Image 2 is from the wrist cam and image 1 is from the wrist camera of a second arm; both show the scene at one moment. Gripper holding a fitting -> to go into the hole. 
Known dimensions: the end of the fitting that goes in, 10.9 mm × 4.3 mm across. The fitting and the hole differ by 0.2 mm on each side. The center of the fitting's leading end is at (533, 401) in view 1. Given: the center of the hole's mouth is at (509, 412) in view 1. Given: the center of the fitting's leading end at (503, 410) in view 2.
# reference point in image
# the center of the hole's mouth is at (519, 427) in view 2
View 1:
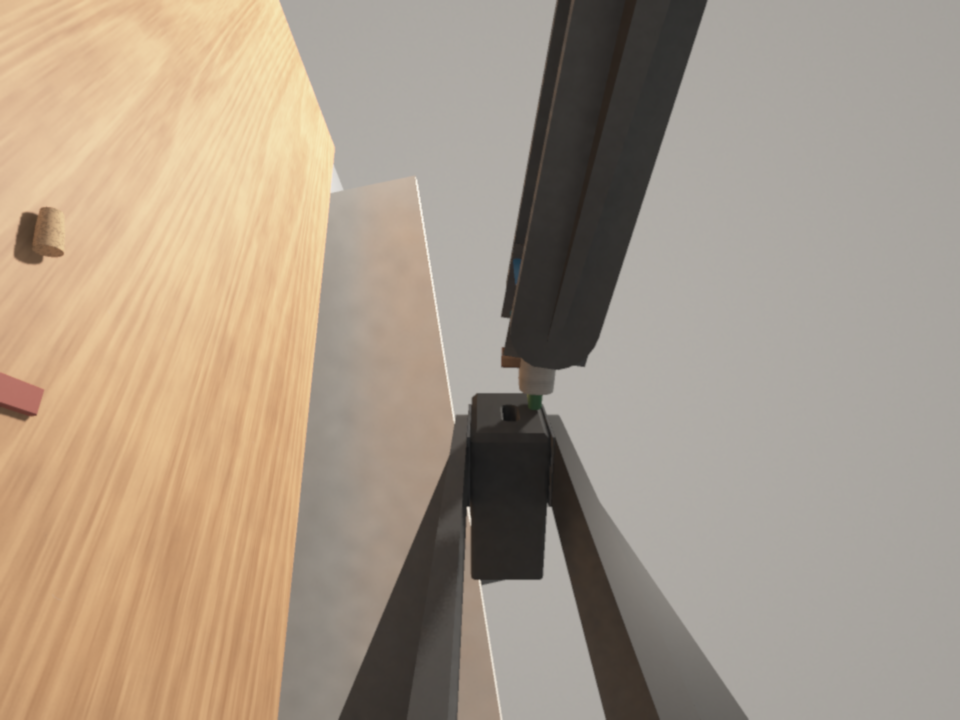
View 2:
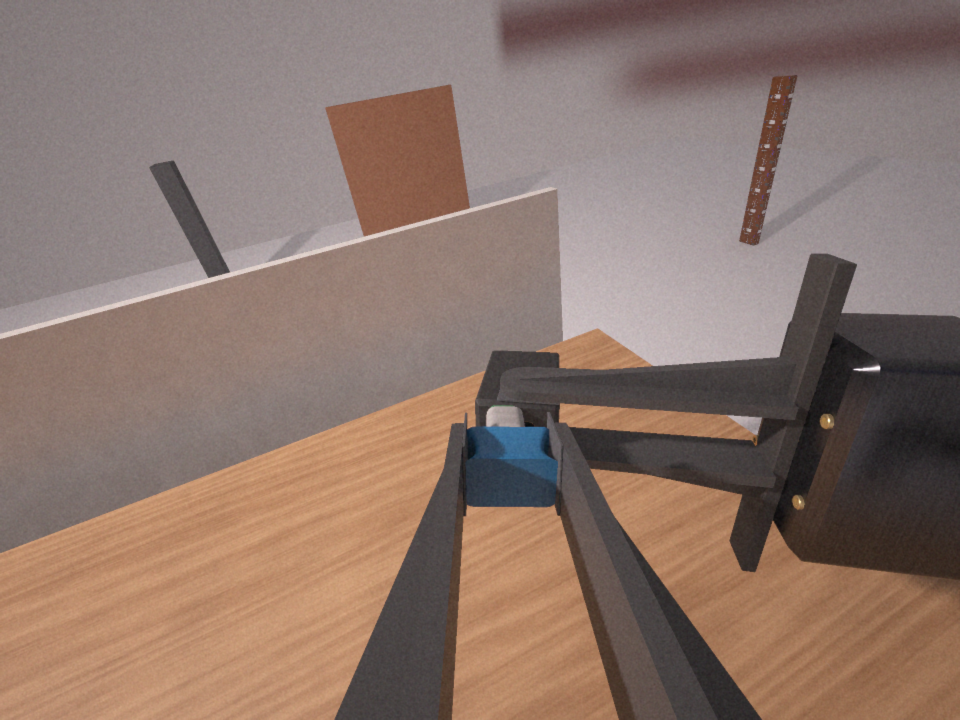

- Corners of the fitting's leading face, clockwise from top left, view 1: (526, 392), (538, 392), (541, 410), (528, 409)
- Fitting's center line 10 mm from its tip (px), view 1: (536, 374)
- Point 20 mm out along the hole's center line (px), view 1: (511, 352)
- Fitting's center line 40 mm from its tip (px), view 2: (510, 476)
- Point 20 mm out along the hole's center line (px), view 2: (515, 458)
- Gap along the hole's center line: 1.3 mm
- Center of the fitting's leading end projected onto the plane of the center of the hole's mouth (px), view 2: (503, 408)
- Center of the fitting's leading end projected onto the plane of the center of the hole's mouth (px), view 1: (533, 404)
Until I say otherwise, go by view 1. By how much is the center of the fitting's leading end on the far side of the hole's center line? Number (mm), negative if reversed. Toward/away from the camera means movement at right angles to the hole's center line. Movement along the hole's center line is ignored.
7.1
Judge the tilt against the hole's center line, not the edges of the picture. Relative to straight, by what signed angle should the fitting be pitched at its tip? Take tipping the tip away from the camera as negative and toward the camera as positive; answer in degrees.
+9.3°
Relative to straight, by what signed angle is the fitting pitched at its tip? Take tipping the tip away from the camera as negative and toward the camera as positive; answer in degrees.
-9.3°
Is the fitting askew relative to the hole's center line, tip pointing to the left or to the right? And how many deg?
Left, 2.0°
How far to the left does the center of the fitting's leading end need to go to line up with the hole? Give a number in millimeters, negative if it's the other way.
7.6
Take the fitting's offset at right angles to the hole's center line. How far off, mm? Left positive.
-7.6 mm
